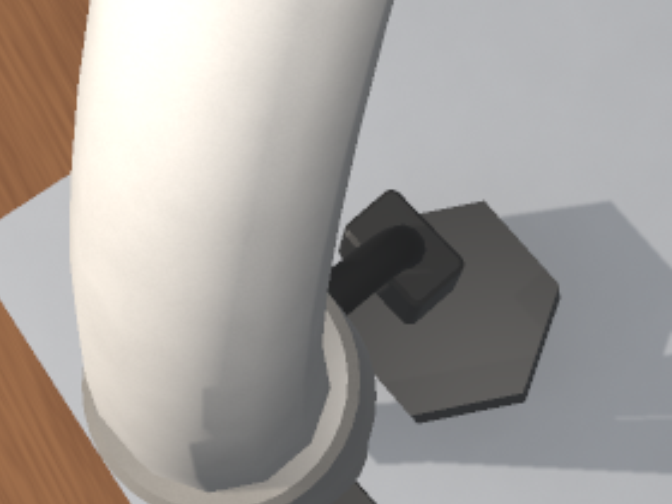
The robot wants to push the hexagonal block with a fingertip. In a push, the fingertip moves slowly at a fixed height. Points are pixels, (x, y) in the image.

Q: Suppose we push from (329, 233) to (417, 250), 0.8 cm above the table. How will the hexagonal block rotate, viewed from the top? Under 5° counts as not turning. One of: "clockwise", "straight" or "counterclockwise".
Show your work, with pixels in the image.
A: In the image, it goes mostly right.
The center of mass is at (450, 314). Projected to the push's height, it's at (452, 318).
The push's line passes above the center of mass.
Pushing right, above the center of mass, turns it clockwise.
Answer: clockwise
